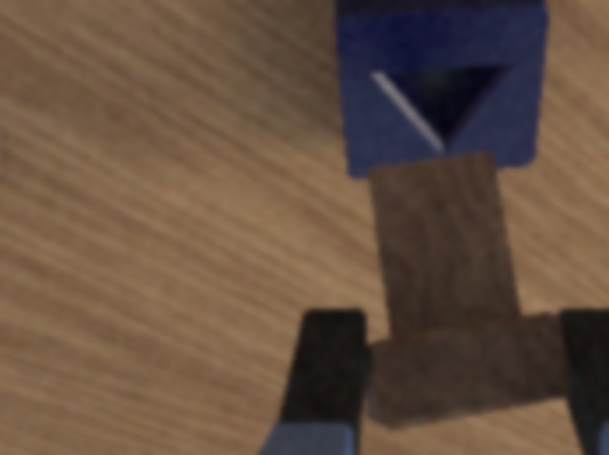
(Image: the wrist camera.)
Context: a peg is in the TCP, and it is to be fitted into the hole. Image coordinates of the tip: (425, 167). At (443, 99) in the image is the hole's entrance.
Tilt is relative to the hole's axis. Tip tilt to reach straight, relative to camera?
32° away from the camera.

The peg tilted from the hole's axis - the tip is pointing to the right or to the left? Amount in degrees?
0 deg

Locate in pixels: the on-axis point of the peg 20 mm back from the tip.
(447, 303)

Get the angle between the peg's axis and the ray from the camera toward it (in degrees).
79

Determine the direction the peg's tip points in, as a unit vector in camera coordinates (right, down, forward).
[-0.16, -0.94, 0.30]

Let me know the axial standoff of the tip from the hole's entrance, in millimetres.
14.4

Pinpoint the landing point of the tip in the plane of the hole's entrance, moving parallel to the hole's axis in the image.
(416, 101)
